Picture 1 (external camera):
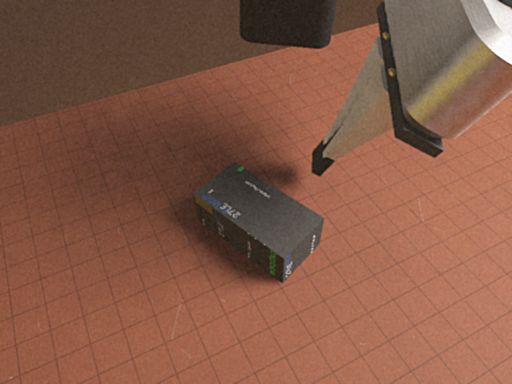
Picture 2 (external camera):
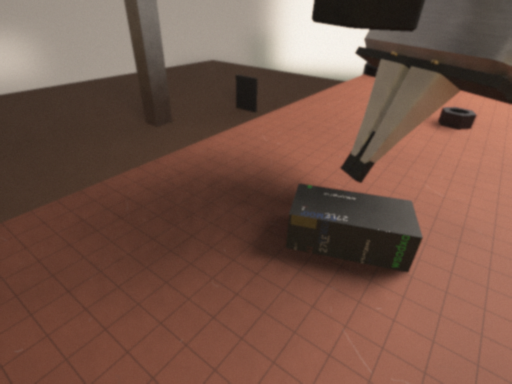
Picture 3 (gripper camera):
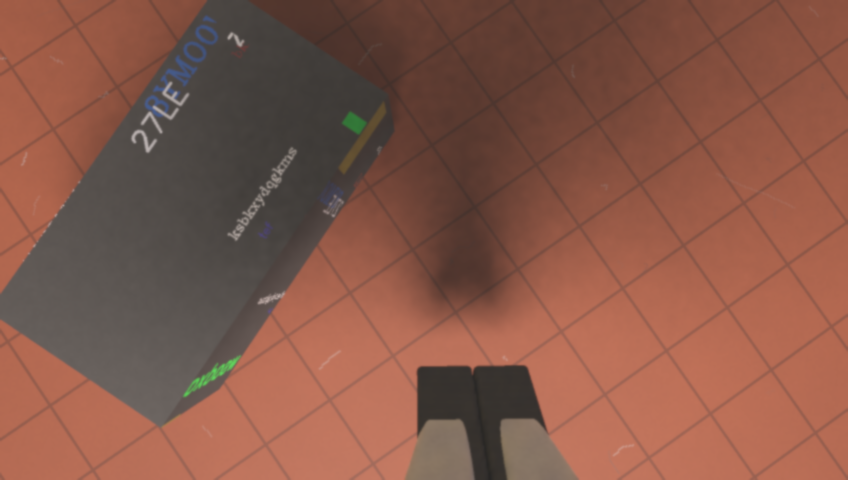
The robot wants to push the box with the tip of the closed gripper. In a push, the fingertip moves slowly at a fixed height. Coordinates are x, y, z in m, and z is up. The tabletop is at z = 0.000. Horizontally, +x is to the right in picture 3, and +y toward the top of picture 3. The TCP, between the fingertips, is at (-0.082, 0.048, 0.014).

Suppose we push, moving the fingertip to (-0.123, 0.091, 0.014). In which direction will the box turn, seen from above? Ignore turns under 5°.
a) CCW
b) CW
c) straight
a

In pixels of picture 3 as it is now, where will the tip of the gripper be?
(254, 148)

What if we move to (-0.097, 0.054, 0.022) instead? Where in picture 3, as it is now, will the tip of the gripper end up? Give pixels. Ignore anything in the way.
(389, 354)

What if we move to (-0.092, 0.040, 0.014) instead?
(416, 425)
